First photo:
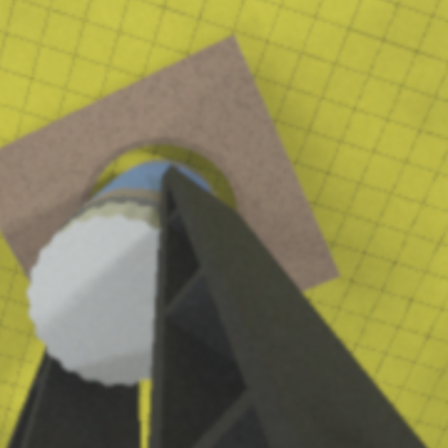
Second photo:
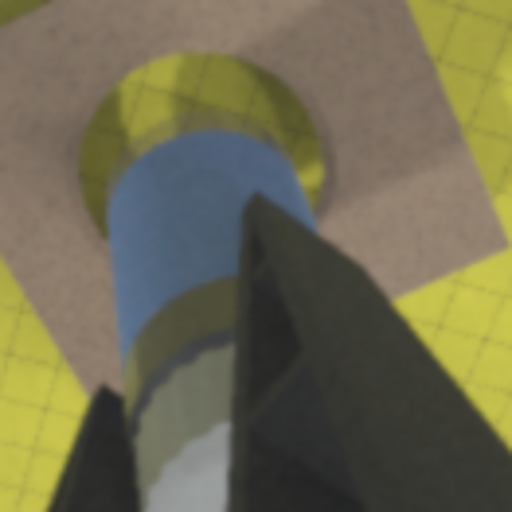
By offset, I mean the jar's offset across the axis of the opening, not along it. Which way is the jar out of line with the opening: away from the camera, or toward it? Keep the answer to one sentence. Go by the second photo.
It is out of line away from the camera.

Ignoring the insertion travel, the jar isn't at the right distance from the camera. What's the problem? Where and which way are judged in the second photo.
It's too far from the camera.

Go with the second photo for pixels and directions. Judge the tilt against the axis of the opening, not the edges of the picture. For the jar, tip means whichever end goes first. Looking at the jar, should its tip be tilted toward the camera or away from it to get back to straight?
away

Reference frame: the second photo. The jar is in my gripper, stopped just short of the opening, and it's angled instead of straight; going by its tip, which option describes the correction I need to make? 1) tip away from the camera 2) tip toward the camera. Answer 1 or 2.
1

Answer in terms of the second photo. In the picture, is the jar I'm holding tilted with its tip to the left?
Yes

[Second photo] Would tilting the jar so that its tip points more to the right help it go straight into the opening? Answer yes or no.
yes
